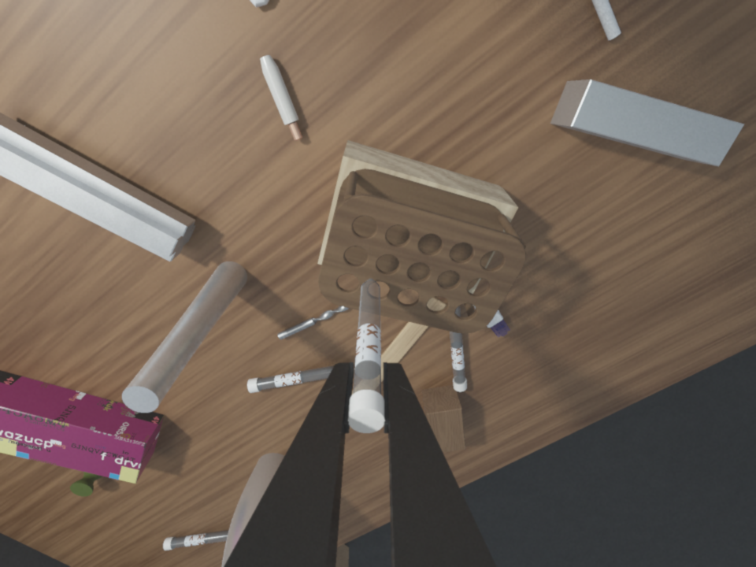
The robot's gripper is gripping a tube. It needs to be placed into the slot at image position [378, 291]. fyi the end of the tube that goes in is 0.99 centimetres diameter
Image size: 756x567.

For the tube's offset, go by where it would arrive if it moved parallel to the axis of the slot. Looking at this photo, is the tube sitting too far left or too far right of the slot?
It's sitting too far left.
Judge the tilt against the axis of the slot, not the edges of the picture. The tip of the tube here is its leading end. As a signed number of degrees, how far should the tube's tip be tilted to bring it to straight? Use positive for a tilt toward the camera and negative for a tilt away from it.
+3°
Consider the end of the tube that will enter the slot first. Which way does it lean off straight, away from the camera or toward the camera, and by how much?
Away from the camera, 3°
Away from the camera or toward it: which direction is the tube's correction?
Away from the camera.
